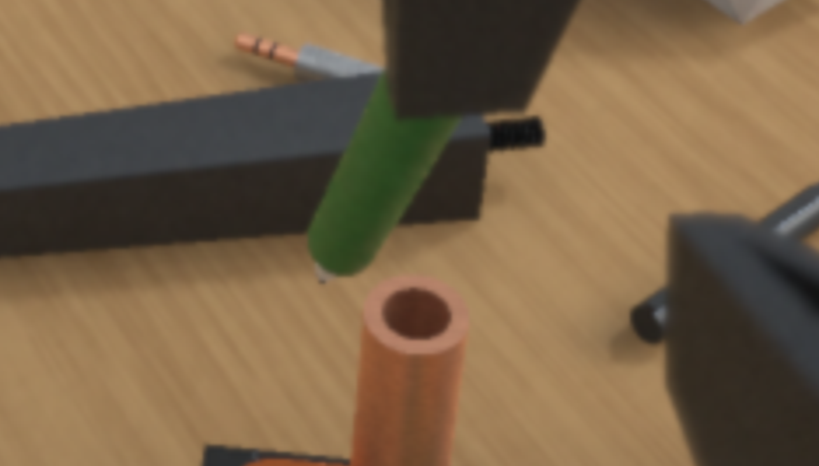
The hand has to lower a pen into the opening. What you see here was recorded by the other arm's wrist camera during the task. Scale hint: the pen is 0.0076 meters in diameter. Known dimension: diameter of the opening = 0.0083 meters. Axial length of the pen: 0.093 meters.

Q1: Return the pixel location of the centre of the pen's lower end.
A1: [321, 280]

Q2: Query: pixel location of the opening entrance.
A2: [416, 313]

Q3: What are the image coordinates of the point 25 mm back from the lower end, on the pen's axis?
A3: [353, 221]

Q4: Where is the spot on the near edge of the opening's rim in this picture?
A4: [414, 340]

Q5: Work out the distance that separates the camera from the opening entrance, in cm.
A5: 21.9 cm

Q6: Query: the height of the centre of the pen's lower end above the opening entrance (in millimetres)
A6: 7.1 mm

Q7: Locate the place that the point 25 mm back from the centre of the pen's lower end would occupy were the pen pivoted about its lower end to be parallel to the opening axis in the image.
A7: [332, 113]

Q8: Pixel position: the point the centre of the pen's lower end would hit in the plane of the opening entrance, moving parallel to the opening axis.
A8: [318, 324]

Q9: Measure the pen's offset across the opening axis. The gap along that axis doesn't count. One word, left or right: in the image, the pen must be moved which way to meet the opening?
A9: right

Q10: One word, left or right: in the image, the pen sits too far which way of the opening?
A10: left

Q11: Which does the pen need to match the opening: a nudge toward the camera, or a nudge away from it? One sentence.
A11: It needs a nudge away from the camera.

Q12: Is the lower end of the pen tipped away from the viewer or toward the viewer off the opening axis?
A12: Away
